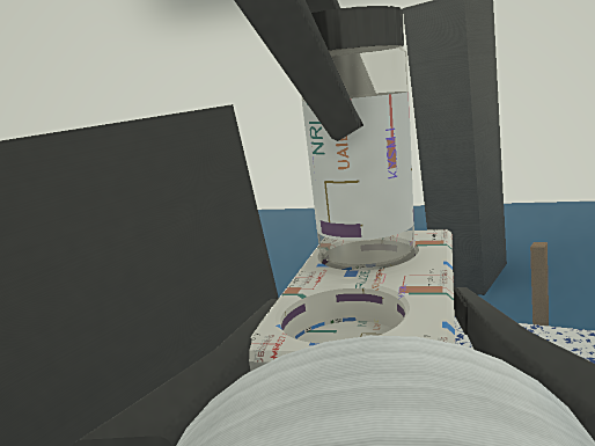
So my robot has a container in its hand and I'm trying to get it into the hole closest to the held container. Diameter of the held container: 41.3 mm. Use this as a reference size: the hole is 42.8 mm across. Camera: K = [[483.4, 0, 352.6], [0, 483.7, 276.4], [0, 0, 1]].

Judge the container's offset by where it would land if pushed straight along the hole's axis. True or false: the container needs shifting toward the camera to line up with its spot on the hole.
False
